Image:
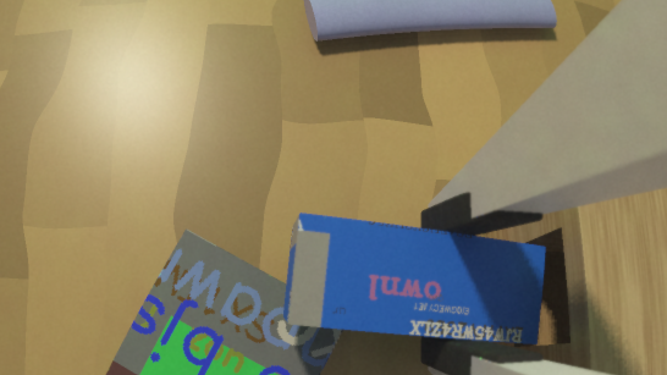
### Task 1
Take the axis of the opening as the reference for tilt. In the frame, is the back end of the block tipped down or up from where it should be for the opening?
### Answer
up
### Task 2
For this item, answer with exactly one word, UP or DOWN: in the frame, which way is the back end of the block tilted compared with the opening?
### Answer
UP
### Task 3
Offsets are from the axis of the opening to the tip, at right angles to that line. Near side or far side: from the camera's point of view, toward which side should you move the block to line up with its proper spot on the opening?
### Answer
Near side
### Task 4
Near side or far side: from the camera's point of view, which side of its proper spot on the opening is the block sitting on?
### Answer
Far side
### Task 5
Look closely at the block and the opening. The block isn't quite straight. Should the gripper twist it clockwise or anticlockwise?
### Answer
anticlockwise
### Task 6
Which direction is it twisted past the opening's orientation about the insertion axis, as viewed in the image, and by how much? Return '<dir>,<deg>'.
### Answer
clockwise,7.8
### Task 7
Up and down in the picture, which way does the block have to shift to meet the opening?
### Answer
Up
